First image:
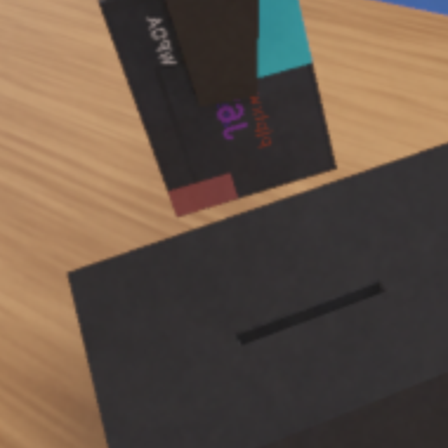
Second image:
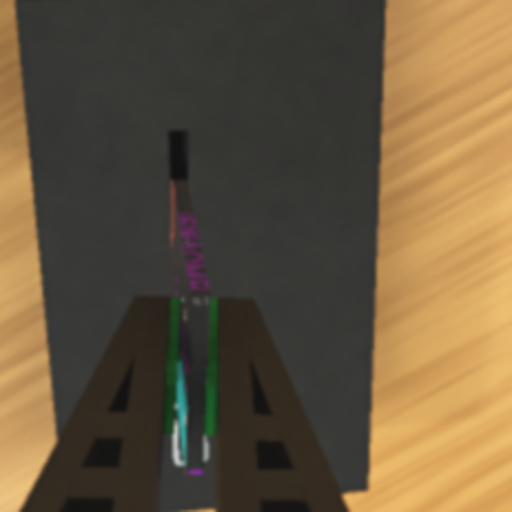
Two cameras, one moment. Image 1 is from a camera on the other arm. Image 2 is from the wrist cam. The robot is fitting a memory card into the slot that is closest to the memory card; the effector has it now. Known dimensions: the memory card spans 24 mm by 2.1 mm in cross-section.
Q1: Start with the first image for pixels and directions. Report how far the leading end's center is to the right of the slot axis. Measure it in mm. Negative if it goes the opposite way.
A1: -2.8

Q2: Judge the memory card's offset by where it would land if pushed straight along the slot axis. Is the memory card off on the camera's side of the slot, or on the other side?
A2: the camera's side

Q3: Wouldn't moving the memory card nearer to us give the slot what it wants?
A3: No

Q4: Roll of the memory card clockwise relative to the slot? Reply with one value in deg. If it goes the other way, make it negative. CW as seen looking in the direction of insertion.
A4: 3.4

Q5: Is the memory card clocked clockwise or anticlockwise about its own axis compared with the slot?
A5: Clockwise
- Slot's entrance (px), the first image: [311, 311]
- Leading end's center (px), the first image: [257, 190]
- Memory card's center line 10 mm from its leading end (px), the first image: [239, 130]
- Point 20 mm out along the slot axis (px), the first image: [283, 212]
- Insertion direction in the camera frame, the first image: [0.12, 0.76, 0.64]
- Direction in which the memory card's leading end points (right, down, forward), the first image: [0.12, 0.76, 0.64]
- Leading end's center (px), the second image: [177, 256]
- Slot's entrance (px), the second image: [180, 199]
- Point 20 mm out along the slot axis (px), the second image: [190, 253]
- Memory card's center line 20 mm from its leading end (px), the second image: [189, 331]
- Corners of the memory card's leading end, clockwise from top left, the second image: [172, 179], [187, 179], [183, 327], [169, 328]
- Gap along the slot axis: 26.5 mm
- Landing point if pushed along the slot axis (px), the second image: [167, 183]
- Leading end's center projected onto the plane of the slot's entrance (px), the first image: [297, 326]
